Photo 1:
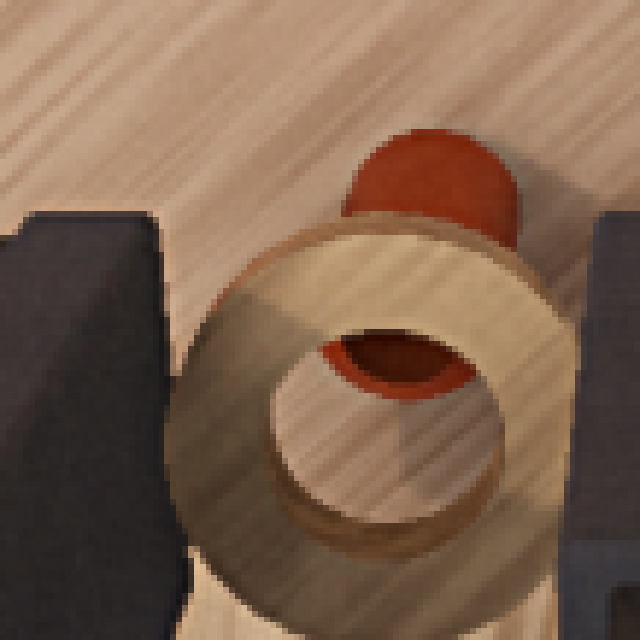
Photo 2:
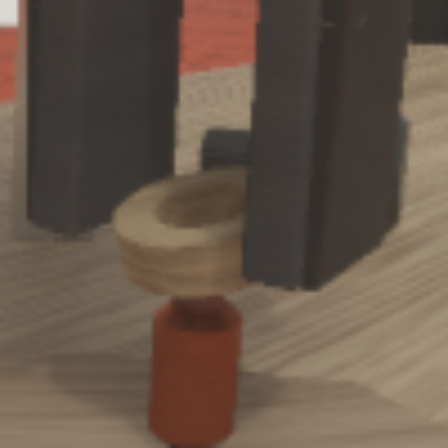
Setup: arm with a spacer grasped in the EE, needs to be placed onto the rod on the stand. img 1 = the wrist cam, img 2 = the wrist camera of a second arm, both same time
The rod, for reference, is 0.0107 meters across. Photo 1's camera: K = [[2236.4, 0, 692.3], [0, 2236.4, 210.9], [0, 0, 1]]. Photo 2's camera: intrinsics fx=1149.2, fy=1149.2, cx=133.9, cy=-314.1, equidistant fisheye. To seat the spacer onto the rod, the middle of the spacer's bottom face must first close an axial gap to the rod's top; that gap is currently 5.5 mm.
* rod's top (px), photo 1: (400, 330)
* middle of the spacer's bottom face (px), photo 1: (388, 412)
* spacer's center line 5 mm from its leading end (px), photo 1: (385, 436)
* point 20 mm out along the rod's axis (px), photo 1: (347, 513)
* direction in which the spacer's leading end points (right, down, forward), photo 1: [-0.11, -0.16, 0.98]
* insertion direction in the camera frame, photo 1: [0.00, -0.37, 0.93]
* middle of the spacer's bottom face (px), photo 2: (212, 254)
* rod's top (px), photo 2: (199, 300)
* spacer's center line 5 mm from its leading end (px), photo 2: (205, 218)
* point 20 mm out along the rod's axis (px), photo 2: (209, 144)
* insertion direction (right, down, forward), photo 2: [-0.05, 0.99, -0.14]
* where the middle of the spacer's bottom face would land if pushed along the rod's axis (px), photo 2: (209, 295)
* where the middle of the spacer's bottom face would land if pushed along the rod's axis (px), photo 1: (400, 366)
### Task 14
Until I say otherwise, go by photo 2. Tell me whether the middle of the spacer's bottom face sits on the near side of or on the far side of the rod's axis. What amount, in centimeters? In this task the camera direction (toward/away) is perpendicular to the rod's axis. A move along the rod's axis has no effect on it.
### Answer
0.19 cm to the far side
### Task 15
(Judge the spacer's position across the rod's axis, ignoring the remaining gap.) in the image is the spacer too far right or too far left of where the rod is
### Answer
too far right
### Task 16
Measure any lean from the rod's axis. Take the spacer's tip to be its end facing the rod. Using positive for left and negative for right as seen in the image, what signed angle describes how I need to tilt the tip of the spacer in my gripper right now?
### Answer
12°
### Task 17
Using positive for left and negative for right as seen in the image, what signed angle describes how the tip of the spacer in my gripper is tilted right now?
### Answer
-12°
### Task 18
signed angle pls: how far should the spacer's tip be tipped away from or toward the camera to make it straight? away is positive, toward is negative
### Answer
-8°
